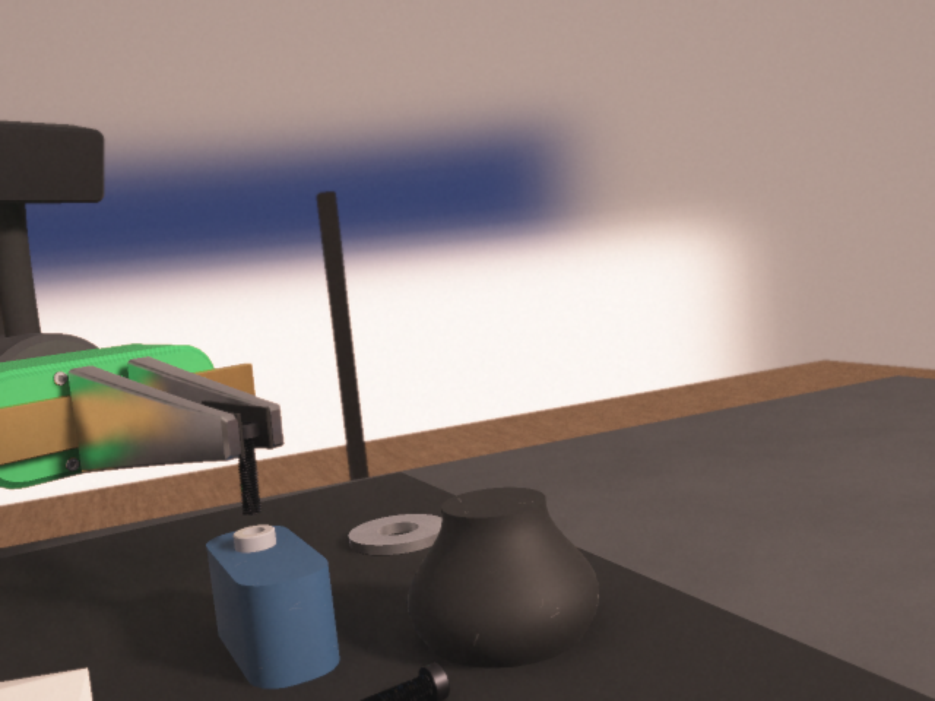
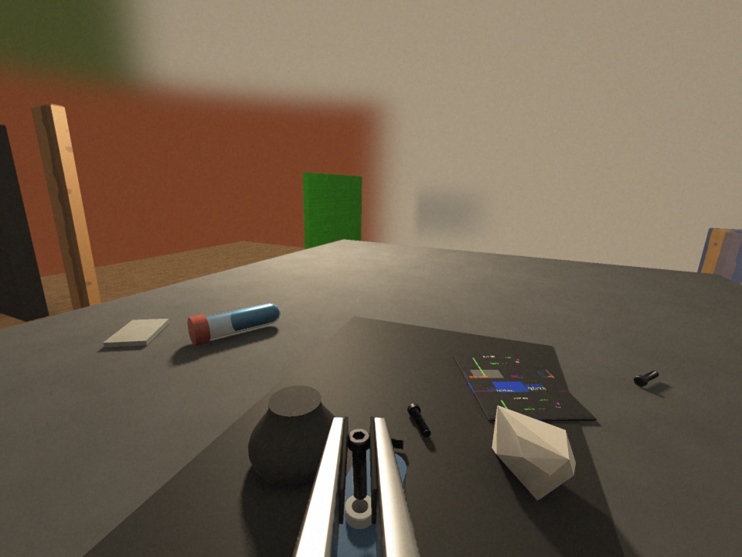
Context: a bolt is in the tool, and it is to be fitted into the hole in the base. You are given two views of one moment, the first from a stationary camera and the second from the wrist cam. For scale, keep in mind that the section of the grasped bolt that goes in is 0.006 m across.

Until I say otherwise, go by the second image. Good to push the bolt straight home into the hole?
Yes. It's lined up and straight, so slide it straight in.
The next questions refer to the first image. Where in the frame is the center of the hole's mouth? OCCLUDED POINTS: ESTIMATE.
(253, 531)
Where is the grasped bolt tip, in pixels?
(251, 513)
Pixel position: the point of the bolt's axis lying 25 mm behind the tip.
(244, 434)
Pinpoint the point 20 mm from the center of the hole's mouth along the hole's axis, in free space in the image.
(245, 468)
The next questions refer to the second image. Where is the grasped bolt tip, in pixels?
(360, 494)
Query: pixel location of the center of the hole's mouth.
(360, 505)
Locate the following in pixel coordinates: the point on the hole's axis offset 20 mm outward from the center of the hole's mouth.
(360, 466)
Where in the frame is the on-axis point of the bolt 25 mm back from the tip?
(358, 442)
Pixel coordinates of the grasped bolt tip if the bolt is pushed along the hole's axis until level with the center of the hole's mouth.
(360, 505)
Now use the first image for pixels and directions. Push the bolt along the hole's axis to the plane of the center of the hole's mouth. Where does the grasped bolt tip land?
(254, 531)
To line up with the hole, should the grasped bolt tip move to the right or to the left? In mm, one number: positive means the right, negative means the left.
-0.1
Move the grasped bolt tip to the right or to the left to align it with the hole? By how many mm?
Left, 0.1 mm
